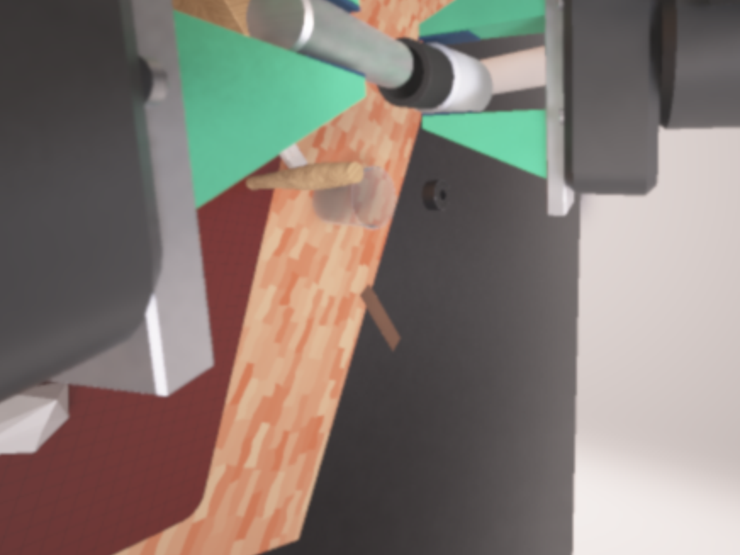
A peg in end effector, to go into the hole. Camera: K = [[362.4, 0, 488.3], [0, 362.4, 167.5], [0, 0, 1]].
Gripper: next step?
Tilt the peg's rear end 3.7° toward the bottom of the picture and 11.3° to the far side, pivoting on its tip. Shift the peg 2 mm toward the bottom of the picture and 4 mm to the far side. Then guide it straight in.
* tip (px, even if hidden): x=392, y=64
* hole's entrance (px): x=401, y=72
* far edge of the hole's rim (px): x=380, y=67
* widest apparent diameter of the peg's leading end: 42 px
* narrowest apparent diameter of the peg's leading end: 38 px
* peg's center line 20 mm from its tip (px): x=356, y=49
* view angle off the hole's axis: 37.3°
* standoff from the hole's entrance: 11 mm
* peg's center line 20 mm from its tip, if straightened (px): x=342, y=52
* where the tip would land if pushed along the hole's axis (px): x=413, y=69
